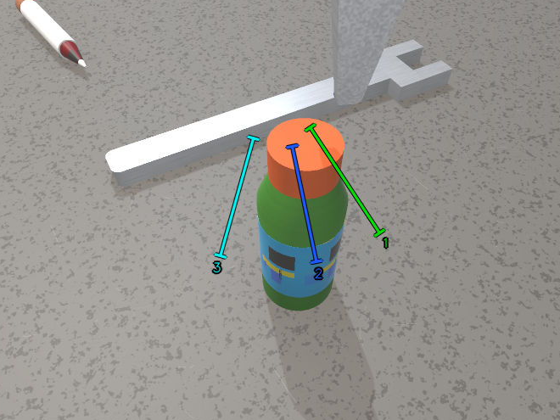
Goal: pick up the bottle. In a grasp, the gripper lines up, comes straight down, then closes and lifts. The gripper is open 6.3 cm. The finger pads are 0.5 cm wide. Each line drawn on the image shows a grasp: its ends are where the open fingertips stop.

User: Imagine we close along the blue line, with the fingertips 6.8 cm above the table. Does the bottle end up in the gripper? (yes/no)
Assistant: yes
